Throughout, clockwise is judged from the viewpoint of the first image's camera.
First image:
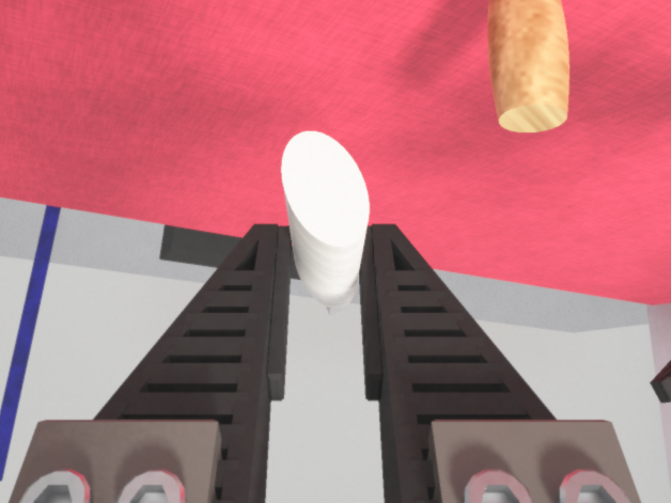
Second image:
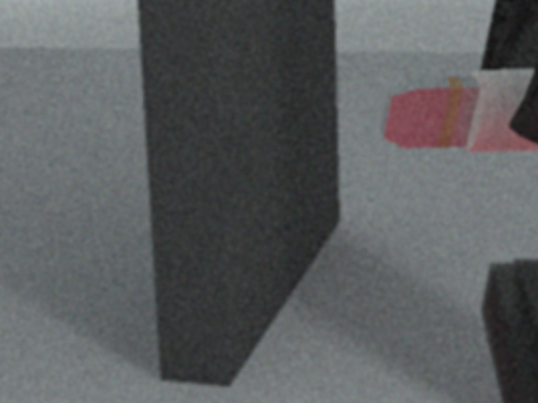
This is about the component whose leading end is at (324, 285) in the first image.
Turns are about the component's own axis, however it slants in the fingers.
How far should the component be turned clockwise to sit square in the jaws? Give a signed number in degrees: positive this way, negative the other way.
+22
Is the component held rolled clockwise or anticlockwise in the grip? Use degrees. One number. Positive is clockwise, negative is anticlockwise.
-22
